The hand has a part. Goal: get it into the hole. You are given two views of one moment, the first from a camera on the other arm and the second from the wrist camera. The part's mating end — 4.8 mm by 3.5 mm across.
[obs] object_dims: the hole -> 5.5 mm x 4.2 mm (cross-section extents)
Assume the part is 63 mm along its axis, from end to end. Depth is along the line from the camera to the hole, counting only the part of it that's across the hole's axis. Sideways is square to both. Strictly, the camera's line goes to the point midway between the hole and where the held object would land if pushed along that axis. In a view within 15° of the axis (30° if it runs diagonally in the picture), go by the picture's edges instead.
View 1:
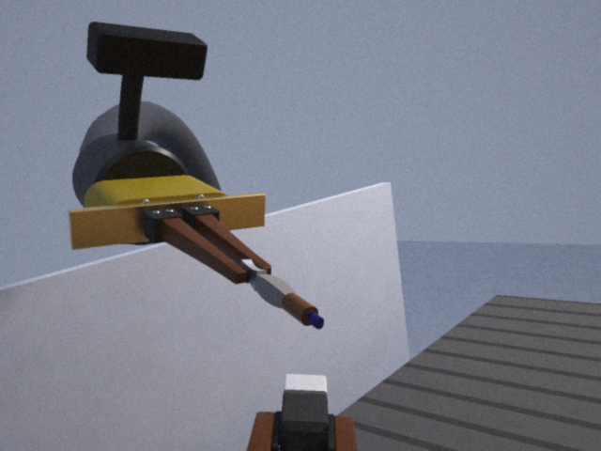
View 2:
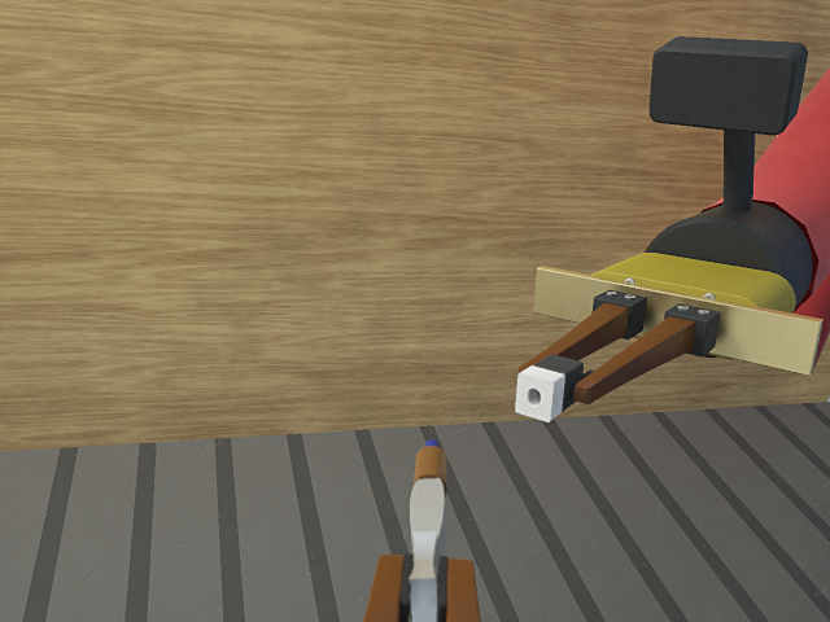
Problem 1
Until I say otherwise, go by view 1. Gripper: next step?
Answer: Tilt the part's back end 33 degrees to the right and 3 degrees further from the camera, pivoting on its tip. Twist it 7 degrees clockwise, as seen from its back end. Shift the part 5.3 mm to the left. Then slide it straight in.
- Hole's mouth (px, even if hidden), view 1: (304, 395)
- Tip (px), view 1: (320, 323)
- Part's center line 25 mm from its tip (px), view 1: (286, 299)
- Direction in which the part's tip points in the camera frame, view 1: [0.52, 0.26, -0.81]
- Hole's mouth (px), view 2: (534, 397)
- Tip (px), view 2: (432, 447)
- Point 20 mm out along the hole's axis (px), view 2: (502, 418)
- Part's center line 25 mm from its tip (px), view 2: (429, 496)
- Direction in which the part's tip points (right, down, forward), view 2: [0.05, -0.28, 0.96]
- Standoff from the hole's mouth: 47.9 mm
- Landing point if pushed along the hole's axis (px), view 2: (518, 392)
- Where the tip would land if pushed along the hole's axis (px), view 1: (322, 395)
